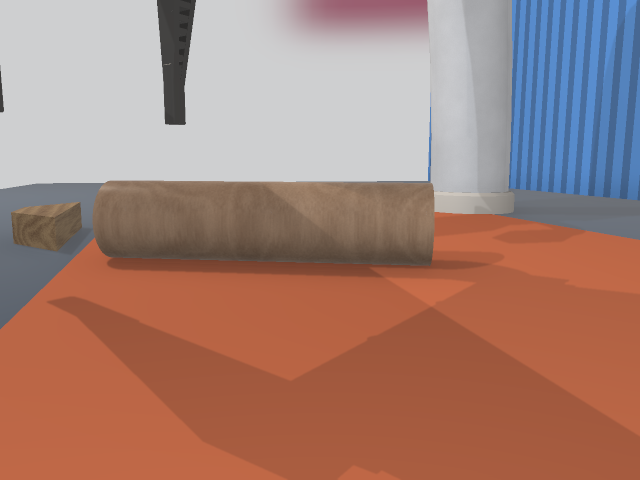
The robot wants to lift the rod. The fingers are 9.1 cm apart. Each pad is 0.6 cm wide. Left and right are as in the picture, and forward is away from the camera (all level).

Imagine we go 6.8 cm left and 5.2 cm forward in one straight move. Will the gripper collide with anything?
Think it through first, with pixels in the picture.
Path of the gripper's tip: (96, 119) to (18, 125)
Height above the table: 7.1 cm to 7.1 cm
Nothing is in the way.
Answer: No.
